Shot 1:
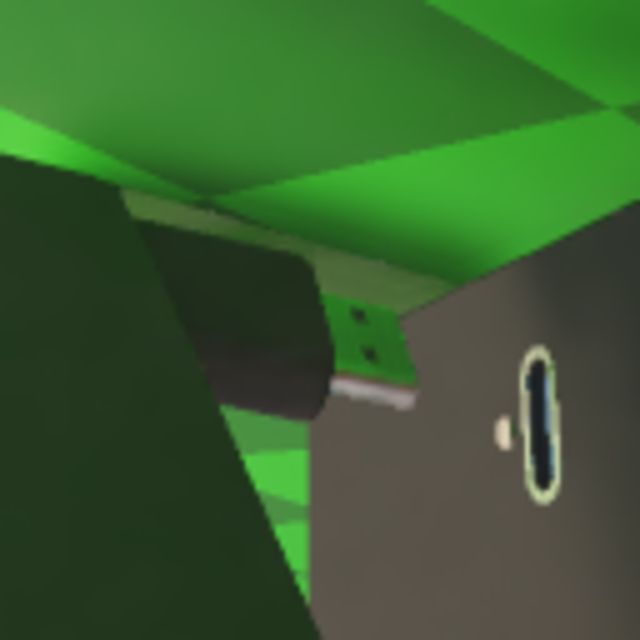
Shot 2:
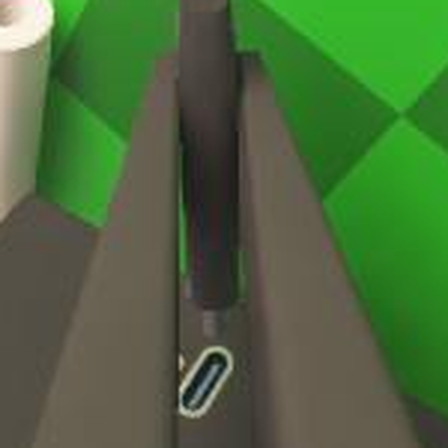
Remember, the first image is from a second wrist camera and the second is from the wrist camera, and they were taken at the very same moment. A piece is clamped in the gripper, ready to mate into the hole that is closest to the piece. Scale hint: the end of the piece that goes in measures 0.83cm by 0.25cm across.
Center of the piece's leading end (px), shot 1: [402, 358]
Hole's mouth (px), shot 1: [540, 423]
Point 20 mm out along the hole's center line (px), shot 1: [275, 370]
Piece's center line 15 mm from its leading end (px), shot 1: [200, 313]
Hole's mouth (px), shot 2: [204, 380]
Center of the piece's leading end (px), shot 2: [214, 309]
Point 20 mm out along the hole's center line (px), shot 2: [202, 271]
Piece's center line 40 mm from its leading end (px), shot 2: [206, 50]
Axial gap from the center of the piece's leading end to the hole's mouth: 10.4 mm
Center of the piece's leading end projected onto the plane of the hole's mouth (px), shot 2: [214, 364]
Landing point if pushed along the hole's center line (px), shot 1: [537, 385]
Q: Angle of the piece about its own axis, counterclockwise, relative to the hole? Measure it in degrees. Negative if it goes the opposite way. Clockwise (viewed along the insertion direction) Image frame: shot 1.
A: 33
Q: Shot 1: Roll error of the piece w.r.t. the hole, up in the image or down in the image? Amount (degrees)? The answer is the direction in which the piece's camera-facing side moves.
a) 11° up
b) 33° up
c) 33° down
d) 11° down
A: b
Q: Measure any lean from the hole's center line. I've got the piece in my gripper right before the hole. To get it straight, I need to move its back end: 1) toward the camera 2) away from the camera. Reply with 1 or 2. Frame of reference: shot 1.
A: 1
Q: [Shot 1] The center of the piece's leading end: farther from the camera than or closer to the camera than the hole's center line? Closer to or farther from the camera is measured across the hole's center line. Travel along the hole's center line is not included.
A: Farther
